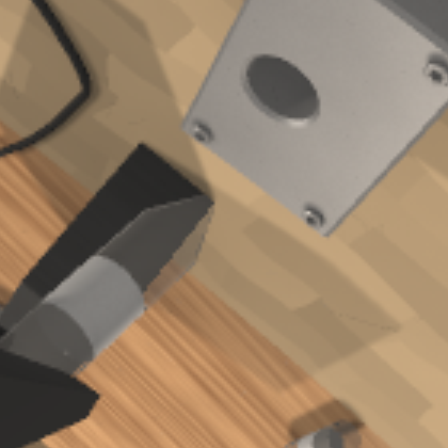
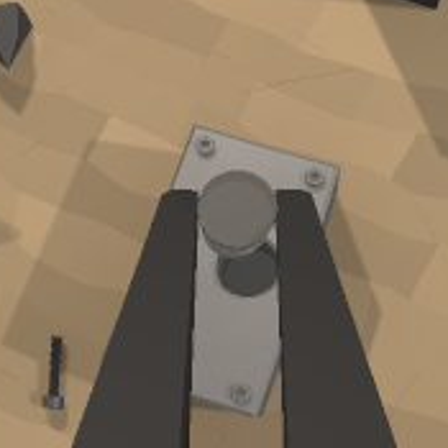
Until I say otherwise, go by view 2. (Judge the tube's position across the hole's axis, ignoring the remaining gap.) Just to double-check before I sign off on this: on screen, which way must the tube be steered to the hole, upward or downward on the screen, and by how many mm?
Downward, 3.8 mm
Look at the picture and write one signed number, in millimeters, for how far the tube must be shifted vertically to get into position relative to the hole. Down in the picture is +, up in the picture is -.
+3.8 mm
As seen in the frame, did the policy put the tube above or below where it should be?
Above
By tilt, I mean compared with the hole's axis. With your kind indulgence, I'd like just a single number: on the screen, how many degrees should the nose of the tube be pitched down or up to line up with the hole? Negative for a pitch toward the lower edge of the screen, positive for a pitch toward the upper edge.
-6°
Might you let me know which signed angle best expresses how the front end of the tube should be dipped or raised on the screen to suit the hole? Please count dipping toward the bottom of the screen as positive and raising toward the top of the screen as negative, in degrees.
+6°
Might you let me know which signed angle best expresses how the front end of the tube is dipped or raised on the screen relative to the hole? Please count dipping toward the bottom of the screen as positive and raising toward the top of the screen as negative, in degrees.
-6°
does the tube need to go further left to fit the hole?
no
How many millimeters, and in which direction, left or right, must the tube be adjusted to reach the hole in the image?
1.2 mm, right
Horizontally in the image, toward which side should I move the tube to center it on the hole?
The right.
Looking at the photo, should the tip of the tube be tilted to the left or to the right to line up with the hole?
To the right.
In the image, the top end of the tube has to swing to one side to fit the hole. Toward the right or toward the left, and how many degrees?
Toward the left, 6°
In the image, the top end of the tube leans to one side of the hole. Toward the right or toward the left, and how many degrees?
Toward the right, 6°
